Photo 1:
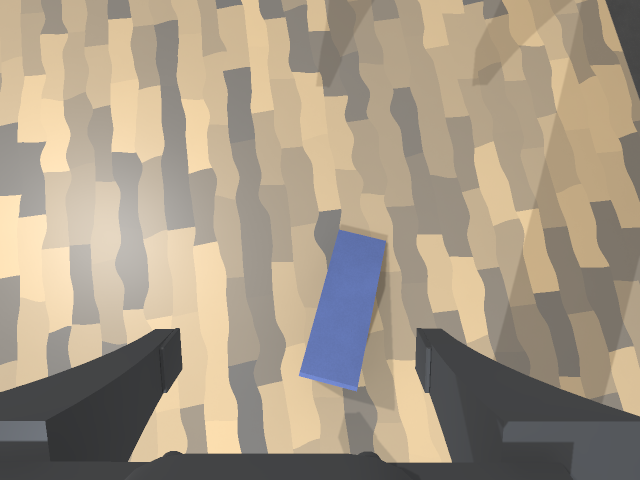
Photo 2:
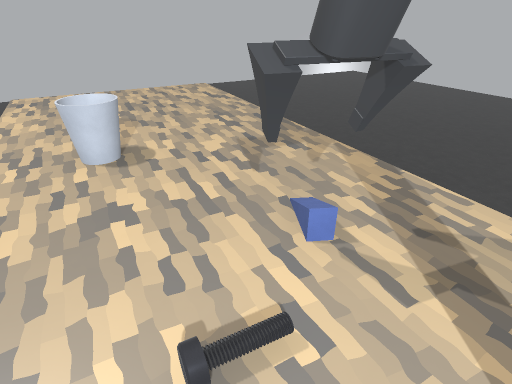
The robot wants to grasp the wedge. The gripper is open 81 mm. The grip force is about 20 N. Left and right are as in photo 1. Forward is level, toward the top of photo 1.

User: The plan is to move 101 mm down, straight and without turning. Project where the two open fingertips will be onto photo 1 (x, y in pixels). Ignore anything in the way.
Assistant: (235, 352) and (382, 352)

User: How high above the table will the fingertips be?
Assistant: 16 mm

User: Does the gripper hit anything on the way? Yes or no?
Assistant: No

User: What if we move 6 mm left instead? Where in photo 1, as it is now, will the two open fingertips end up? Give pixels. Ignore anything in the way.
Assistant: (164, 348) and (398, 348)

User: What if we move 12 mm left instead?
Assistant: (148, 348) and (381, 348)
